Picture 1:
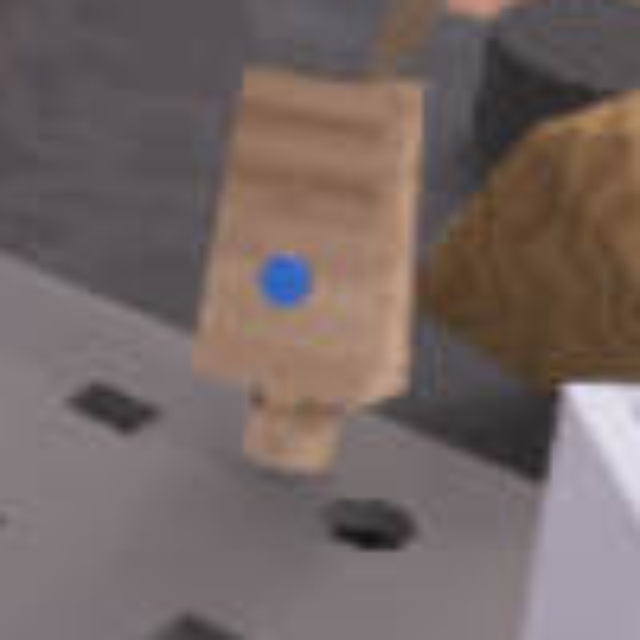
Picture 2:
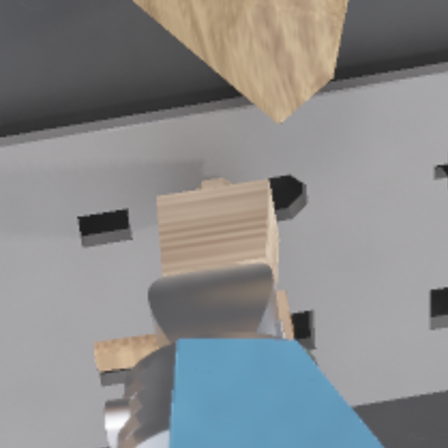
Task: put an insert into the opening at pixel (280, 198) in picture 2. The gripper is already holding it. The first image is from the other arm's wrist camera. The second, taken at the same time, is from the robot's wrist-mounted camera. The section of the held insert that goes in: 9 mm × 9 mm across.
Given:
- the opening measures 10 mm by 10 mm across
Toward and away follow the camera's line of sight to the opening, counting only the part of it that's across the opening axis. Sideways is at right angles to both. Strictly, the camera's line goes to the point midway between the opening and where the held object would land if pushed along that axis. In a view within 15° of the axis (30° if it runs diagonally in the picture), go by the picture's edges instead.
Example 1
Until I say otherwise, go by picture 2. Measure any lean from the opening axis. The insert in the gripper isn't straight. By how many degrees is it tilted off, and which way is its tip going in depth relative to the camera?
15°, tip away from the camera
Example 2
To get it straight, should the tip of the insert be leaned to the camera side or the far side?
Lean it 15° to the camera side.
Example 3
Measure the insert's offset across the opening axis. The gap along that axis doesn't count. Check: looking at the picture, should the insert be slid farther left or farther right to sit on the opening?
Farther right
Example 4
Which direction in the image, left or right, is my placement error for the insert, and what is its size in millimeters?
Left, 11.0 mm
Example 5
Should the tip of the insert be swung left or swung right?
It should be swung left.
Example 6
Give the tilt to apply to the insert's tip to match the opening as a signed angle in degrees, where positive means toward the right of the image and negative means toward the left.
-6°
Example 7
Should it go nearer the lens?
No
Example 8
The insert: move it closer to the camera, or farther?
Farther
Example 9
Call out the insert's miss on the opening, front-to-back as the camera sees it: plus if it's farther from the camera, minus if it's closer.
-5.8 mm
